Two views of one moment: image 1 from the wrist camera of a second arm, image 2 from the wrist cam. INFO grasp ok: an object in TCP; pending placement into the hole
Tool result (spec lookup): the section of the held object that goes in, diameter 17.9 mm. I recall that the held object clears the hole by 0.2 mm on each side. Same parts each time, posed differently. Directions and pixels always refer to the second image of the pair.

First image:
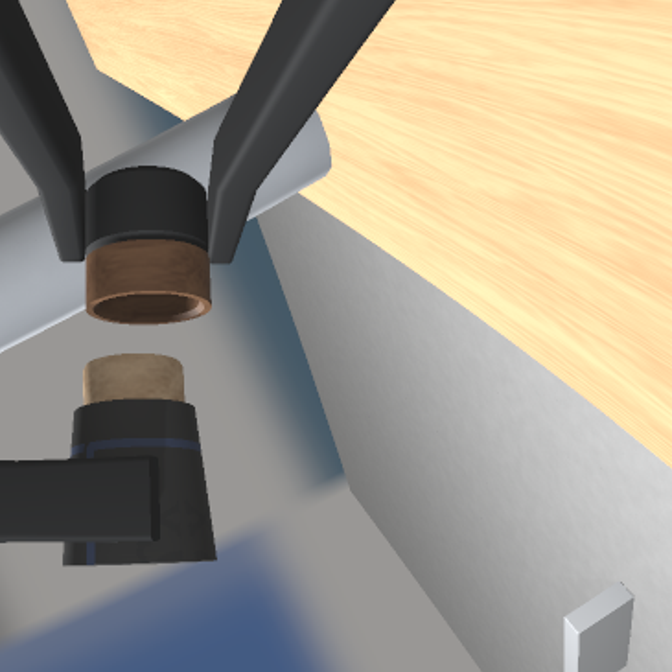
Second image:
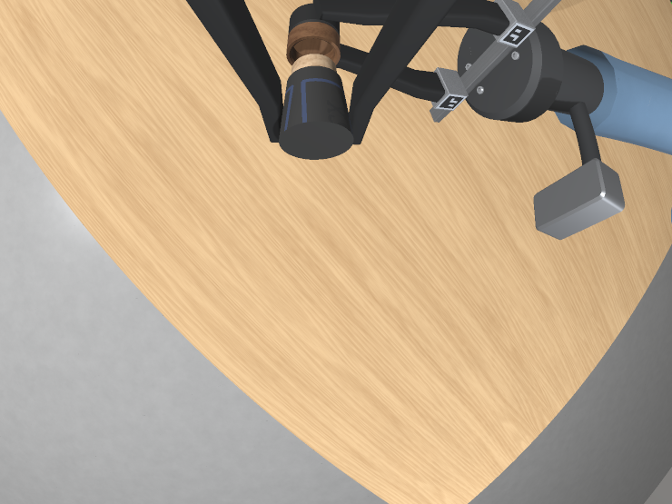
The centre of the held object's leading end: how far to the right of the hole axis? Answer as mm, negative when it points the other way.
0.5
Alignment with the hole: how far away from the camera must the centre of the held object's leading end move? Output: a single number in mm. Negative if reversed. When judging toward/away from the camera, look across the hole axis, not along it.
3.0
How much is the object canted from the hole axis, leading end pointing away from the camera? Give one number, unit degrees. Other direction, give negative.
-2
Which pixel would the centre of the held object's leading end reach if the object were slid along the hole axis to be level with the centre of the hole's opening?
(314, 50)
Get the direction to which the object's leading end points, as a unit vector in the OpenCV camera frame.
[-0.03, -0.94, 0.33]

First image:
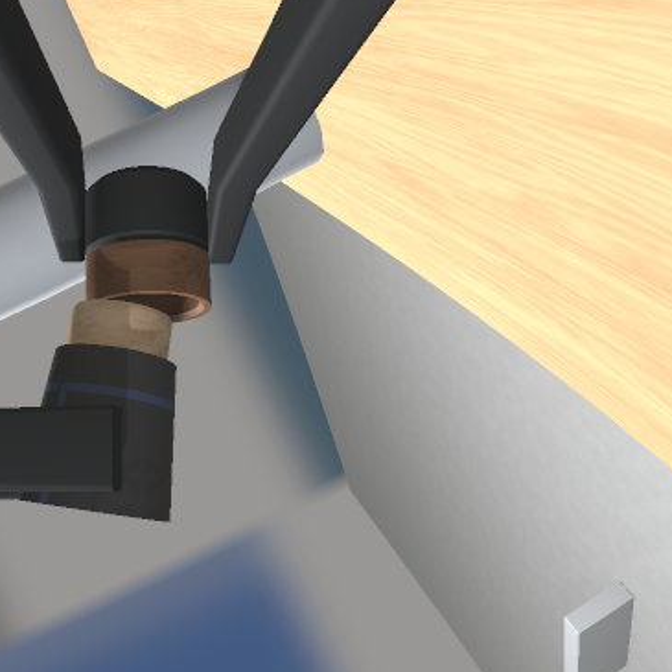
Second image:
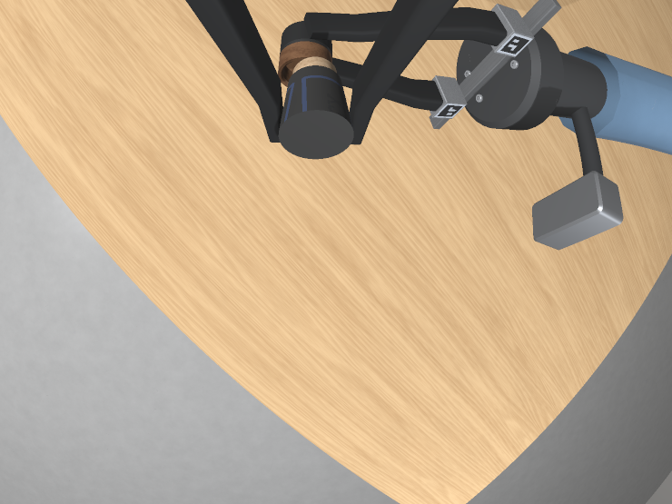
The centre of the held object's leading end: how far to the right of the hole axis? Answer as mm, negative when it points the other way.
4.0
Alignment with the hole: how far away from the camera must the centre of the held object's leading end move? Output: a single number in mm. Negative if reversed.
3.7
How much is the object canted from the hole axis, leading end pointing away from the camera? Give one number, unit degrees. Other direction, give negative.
9
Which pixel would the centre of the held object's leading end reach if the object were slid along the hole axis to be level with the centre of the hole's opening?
(314, 70)
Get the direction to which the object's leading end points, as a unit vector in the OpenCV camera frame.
[-0.02, -0.88, 0.48]
